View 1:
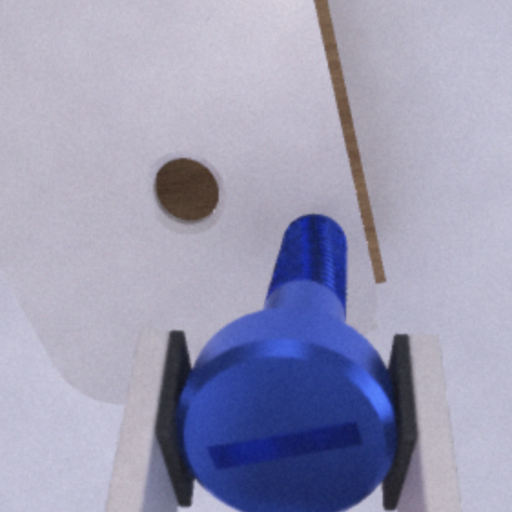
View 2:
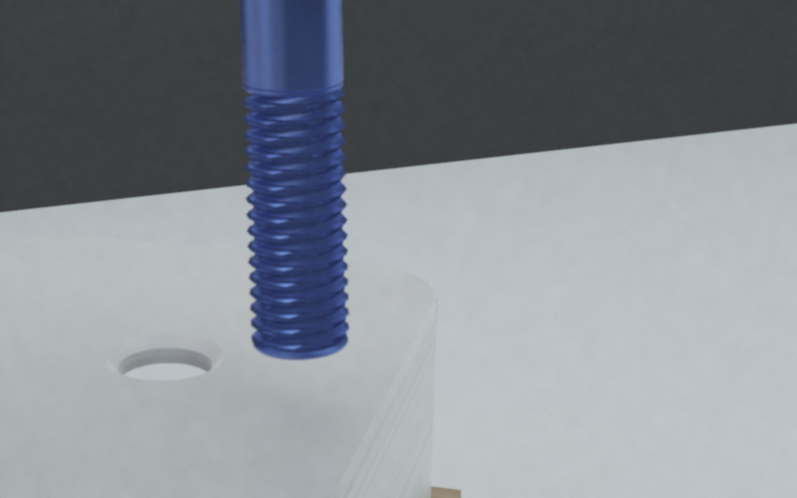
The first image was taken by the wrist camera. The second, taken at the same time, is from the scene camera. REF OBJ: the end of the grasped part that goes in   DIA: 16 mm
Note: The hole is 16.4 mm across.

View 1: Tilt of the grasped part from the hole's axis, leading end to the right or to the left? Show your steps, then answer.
Leading end at (314, 245)
50 mm back along its center line: (300, 337)
If it were straight, that would be at (316, 347)
The difference has a component of 18.4 px to the left
At about 5.61 px/mm, that's 18.4 / 5.61 = 3.3 mm
Its rear end leans asin(3.3 / 50) = 4° that way, so its leading end points to the right
Answer: right

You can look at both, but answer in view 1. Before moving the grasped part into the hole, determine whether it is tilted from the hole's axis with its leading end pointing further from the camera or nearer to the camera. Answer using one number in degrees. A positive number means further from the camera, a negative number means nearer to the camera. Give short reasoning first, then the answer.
If it were straight, the grasped part would be seen about 21° from end-on
It's seen about 19° from end-on
Its rear end leans 21 - 19 = 2° nearer to the camera, so its leading end points further from the camera
Answer: +2

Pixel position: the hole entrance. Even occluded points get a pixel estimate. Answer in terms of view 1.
(184, 194)

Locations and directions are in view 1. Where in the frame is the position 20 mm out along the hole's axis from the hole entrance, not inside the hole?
(171, 221)

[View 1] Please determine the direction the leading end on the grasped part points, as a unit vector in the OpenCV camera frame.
[0.08, -0.54, 0.84]

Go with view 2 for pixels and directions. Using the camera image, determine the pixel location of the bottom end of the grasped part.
(300, 344)

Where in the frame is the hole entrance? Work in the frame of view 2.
(165, 356)

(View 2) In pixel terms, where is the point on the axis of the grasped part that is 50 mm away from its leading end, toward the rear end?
(291, 35)

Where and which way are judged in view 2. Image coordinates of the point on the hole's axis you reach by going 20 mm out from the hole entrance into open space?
(162, 248)

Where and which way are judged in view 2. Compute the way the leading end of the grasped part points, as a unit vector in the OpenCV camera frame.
[0.01, 0.96, 0.29]

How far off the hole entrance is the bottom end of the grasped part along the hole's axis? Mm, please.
12.3 mm

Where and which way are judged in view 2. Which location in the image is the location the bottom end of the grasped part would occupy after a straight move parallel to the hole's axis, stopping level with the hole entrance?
(300, 413)

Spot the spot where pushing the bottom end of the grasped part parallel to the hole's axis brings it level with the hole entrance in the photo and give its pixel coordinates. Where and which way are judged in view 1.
(314, 227)
